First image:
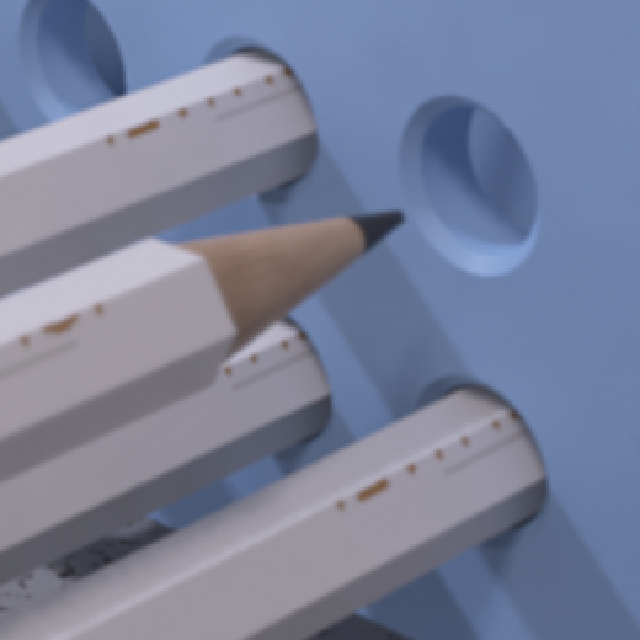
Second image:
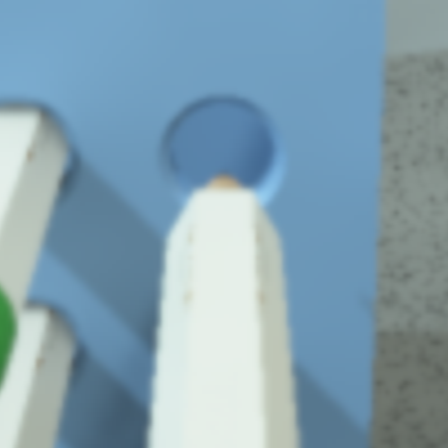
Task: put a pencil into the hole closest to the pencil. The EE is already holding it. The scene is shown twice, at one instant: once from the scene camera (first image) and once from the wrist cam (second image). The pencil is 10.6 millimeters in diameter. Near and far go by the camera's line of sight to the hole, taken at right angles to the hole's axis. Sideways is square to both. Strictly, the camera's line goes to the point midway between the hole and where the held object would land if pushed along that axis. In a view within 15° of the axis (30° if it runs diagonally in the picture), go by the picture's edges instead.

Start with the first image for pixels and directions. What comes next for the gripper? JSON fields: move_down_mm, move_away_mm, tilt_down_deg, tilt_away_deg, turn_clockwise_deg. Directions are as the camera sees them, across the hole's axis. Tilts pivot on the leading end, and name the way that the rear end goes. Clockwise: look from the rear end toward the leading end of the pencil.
{"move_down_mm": -0.1, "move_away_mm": 0.2, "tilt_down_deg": 0, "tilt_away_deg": 0, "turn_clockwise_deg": 0}
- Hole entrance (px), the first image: (467, 185)
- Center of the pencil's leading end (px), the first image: (399, 216)
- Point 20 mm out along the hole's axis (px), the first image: (271, 270)
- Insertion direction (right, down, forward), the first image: [0.74, -0.23, 0.63]
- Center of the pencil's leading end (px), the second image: (223, 177)
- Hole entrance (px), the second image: (222, 158)
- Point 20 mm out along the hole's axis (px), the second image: (221, 212)
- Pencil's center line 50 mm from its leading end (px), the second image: (223, 345)
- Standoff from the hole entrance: 7.4 mm
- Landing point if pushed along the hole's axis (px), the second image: (224, 158)
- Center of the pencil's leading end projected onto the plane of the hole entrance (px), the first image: (469, 186)
